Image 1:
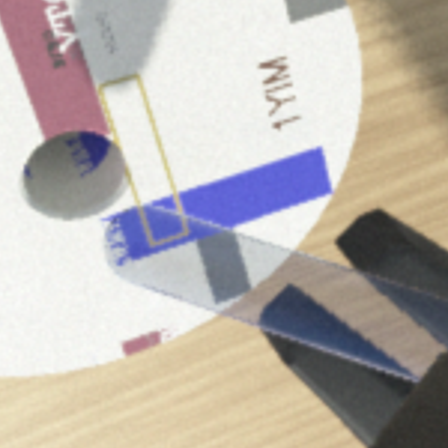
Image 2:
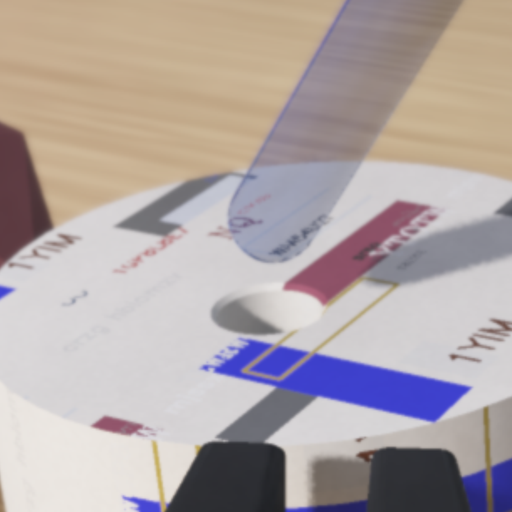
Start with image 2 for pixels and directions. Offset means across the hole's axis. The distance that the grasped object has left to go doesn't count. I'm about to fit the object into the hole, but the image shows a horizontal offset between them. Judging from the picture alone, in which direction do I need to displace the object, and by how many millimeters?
Right, 1 mm.

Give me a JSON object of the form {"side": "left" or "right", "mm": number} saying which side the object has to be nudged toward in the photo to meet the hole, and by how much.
{"side": "right", "mm": 1}

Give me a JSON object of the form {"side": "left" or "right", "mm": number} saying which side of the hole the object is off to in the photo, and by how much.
{"side": "left", "mm": 1}

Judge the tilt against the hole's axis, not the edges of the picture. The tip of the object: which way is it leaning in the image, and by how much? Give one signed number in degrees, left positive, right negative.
29°

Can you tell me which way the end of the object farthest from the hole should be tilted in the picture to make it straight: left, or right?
Left

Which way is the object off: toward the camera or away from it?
Toward the camera, 3 mm.

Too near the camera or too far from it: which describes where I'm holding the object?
Too near the camera.

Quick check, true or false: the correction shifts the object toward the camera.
False

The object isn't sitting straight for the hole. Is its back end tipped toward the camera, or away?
Toward
